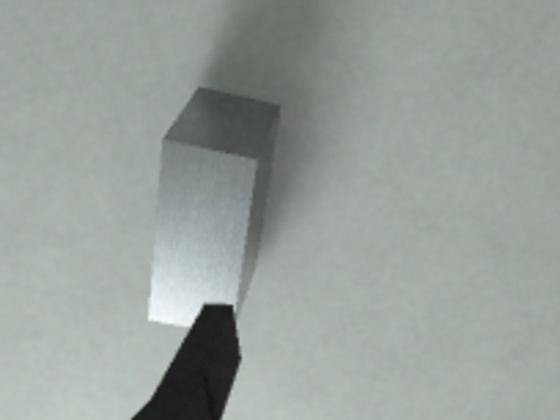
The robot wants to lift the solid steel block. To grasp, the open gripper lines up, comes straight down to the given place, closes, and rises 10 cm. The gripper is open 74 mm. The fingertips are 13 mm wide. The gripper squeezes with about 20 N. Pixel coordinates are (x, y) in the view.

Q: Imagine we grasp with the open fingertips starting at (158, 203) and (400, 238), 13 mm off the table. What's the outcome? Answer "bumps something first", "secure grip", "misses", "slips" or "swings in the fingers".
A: secure grip
